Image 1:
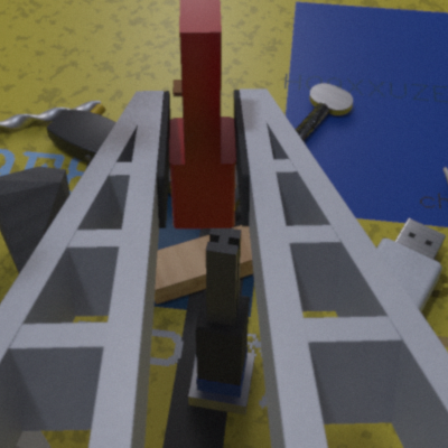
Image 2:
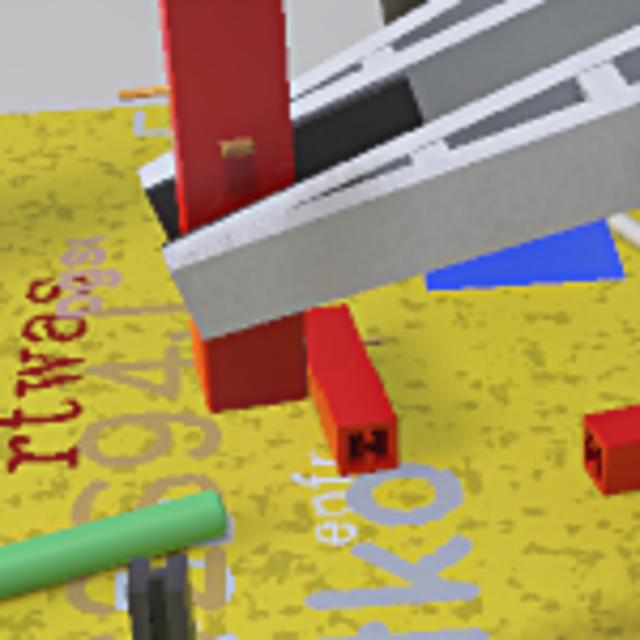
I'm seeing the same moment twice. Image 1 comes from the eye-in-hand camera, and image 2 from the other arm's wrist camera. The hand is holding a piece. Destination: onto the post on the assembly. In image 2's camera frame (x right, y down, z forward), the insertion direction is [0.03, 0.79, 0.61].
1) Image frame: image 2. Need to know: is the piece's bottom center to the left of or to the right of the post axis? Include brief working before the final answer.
Bottom at (251,382), post at (157,573)
Gap along the axis ≈ 25.8 mm
Pushed straight on, it lands at (267,578)
Its miss has a component of 108.8 px right
Scale that way ≈ 8.93 px/mm
Offset = 108.8 / 8.93 = 12.2 mm
So: Right
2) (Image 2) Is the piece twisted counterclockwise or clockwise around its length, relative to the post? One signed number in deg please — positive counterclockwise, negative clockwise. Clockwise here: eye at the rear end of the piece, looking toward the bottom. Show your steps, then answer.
Across its bottom, its midline runs from (200,389) to (301,375)
Matched to the post, that would run from (200,384) to (302,380)
So it's rolled about 12° counterclockwise
So: 12
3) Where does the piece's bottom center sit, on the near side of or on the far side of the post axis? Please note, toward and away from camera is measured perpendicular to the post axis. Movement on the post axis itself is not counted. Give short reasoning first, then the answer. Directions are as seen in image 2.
Image 2: bottom at (251,382), post at (157,573)
Image 1: bottom at (203,205), post at (223,239)
Let g be the gap along the axis, d the offset away from image 2's camera, and s the offset to the right in image 2
s ≈ 12.2 mm
In image 2 it looks 18.7 mm out along the axis: 0.8 g + 0.6 d - 0.02 s = 18.7
In image 1 it looks -3.6 mm across the axis (right is positive): 1.0 d - 0.06 s = -3.6
Solving: g = 25.8 mm, d = -2.9 mm
So: Near side
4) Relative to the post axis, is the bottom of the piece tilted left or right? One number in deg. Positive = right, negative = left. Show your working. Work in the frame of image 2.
Bottom at (251,382)
30 mm back along its center line: (229,116)
If it were straight, that would be at (229,116)
The difference has a component of 0.0 px left
At about 10.41 px/mm, that's 0.0 / 10.41 = 0.0 mm
Its rear end leans asin(0.0 / 30) = 0° that way
So: 0
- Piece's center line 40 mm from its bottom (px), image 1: (200,28)
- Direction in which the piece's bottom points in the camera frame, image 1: [0.00, 0.72, 0.69]
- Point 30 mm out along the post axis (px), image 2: (129,344)
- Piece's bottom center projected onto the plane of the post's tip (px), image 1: (205,287)
